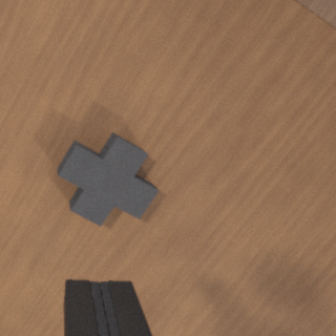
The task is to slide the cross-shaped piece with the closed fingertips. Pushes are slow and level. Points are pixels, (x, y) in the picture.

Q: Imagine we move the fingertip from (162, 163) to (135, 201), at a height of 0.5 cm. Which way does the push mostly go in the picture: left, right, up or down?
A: down

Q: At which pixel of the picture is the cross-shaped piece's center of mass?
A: (106, 179)

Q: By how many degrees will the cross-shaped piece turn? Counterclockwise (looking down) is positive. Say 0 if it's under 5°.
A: -34
